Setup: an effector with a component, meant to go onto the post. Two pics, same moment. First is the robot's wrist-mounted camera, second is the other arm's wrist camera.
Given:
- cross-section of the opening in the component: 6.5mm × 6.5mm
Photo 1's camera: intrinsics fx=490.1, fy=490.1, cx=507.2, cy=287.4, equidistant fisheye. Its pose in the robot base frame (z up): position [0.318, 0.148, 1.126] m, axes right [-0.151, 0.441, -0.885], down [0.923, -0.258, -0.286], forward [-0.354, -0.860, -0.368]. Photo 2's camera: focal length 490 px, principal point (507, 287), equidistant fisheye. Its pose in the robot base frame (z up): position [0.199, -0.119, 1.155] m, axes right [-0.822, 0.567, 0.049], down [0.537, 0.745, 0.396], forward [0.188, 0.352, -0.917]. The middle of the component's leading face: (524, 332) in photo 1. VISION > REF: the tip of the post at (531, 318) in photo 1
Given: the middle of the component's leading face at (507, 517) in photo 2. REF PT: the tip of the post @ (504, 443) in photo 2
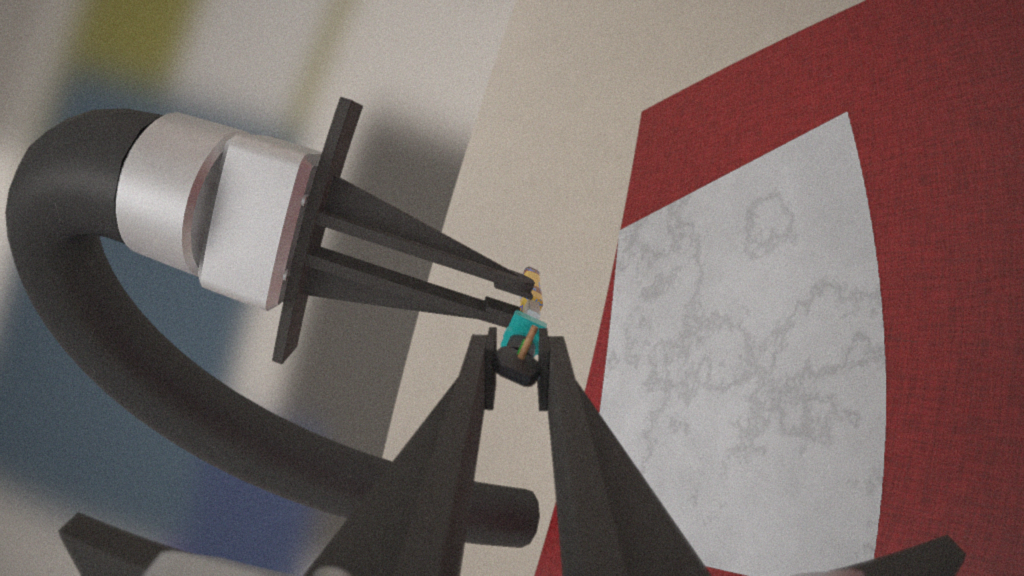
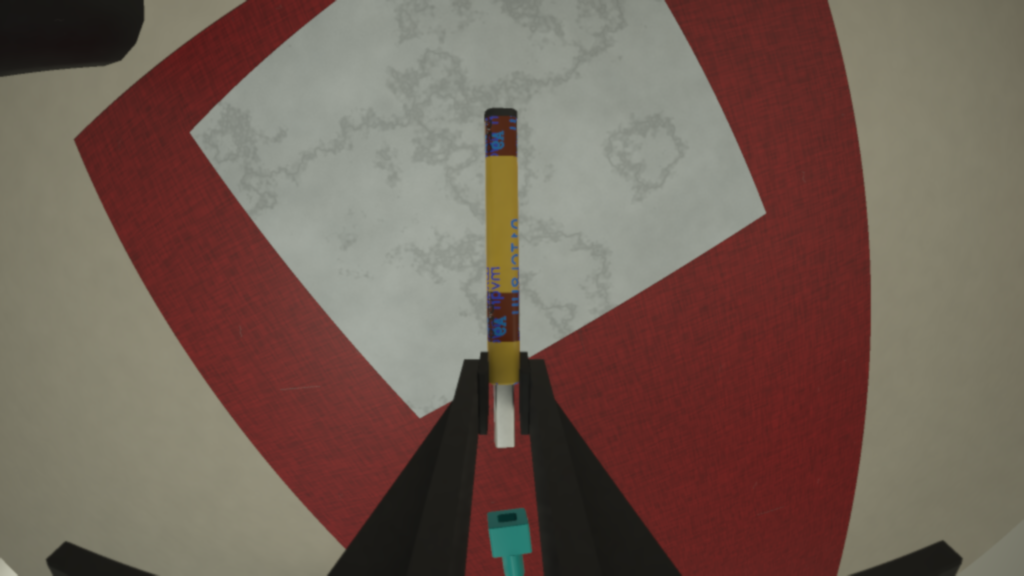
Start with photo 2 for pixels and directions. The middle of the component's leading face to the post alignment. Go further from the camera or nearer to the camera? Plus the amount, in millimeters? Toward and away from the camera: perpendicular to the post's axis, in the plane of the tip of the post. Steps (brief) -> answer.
Photo 2: leading end at (507, 517), post at (504, 443)
Photo 1: leading end at (524, 332), post at (531, 318)
Let g be the gap along the axis, d the offset away from photo 2's camera, and s the offset to the right in photo 2
s ≈ 0.4 mm
In photo 2 it looks 25.1 mm out along the axis: 0.93 g - 0.37 d = 25.1
In photo 1 it looks -2.8 mm across the axis (right is positive): 0.93 d + 0.38 s = -2.8
Solving: g = 25.7 mm, d = -3.2 mm
Answer: Further, 3.2 mm
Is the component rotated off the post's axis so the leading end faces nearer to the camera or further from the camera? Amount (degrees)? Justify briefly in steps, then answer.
Leading end at (507, 517)
20 mm back along its center line: (513, 567)
If it were straight, that would be at (507, 565)
The difference has a component of 2.4 px nearer to the camera
At about 1.63 px/mm, that's 2.4 / 1.63 = 1.5 mm
Its back end leans asin(1.5 / 20) = 4° that way, so its leading end points further from the camera
Answer: Further, 4 degrees
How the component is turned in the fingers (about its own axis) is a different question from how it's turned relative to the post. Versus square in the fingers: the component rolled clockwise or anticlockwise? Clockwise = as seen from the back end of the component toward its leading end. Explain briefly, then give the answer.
Across its leading end, its midline runs from (487, 520) to (526, 514)
Square in the fingers, that would run from (488, 516) to (526, 518)
So it's rolled about 23° clockwise
Answer: Clockwise
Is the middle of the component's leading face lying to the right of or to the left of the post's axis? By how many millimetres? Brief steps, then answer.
Leading end at (507, 517), post at (504, 443)
Gap along the axis ≈ 25.7 mm
Pushed straight on, it lands at (506, 447)
Its miss has a component of 1.4 px to the right
Scale that way ≈ 3.18 px/mm
Offset = 1.4 / 3.18 = 0.4 mm
Answer: Right, 0.4 mm
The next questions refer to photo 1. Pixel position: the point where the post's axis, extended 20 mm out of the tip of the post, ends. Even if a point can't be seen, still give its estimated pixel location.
(532, 331)
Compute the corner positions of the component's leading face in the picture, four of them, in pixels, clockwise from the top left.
(516, 309), (547, 323), (533, 354), (502, 340)
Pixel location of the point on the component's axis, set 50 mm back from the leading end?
(517, 363)
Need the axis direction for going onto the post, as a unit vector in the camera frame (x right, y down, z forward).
[0.04, -0.20, 0.98]
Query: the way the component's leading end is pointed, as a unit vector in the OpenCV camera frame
[0.08, -0.08, 0.99]
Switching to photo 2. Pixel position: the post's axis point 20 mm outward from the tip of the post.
(505, 498)
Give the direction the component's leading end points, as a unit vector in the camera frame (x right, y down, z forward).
[-0.11, -0.99, 0.01]
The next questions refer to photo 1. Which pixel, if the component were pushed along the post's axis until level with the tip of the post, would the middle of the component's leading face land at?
(525, 314)
